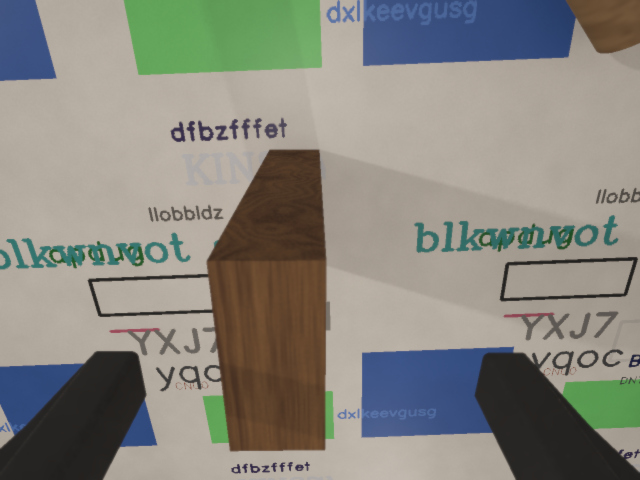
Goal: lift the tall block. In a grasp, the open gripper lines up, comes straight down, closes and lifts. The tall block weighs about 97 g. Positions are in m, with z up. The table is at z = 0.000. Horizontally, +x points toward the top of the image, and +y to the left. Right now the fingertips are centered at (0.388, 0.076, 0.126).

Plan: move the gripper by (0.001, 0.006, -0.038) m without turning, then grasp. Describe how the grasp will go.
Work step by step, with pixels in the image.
Open fingertips: (173, 285) and (414, 287)
Their height above the table: 0.088 m
Way in: clear.
The fingers overlap it by 0.036 m from their tips.
Width at the pads: 0.024 m
Once gripped, the pads press on it head-on.
Weight: about 97 g
Center of mass: (288, 253), 0.001 m horizontally from the middle of where it's gripped
The pads can hold that.
Answer: It's held firmly, and lifts cleanly.

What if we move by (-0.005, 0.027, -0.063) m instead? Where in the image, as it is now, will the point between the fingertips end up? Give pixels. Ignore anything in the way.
(239, 267)

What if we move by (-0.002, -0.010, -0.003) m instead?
(354, 371)

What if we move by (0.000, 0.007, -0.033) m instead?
(289, 297)

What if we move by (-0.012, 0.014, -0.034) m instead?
(267, 330)
